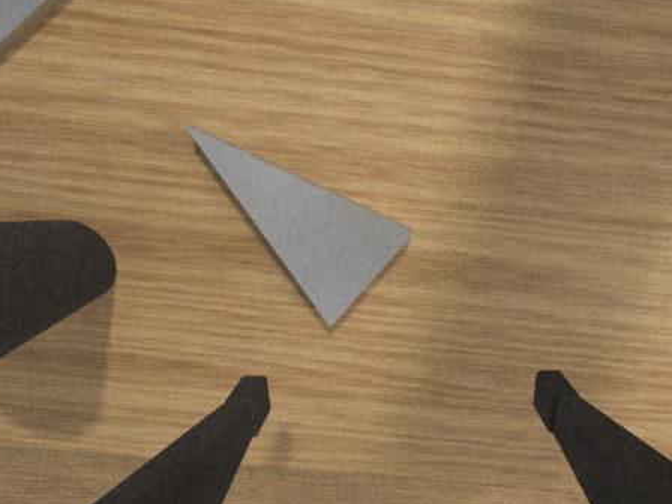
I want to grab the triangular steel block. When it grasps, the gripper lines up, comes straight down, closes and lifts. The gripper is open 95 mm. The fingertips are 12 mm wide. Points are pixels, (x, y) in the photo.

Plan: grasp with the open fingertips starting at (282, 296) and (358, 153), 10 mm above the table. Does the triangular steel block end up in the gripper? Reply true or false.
true
